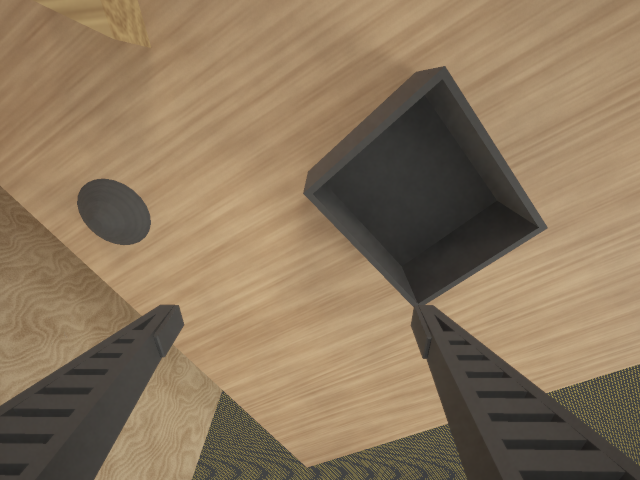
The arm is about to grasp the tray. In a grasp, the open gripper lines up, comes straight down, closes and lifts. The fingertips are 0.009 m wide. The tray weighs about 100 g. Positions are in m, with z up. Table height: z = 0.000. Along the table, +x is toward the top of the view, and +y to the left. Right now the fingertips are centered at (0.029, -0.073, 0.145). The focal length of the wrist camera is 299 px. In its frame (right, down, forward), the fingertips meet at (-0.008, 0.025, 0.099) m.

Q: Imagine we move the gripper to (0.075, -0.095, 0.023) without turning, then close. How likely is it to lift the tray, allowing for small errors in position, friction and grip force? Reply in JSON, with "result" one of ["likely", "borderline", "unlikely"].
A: {"result": "likely"}

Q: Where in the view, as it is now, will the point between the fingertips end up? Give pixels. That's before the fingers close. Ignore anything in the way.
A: (346, 127)

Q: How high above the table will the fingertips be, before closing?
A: 0.023 m

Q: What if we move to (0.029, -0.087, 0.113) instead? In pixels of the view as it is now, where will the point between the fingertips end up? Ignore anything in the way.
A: (335, 264)

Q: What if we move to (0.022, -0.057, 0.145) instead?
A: (248, 329)

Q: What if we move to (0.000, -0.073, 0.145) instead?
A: (298, 375)

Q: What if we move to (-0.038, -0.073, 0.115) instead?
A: (305, 377)

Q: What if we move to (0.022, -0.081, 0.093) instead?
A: (322, 255)

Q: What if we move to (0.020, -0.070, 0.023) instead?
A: (307, 208)

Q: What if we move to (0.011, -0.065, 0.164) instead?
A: (263, 405)

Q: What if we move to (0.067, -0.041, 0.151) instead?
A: (164, 214)
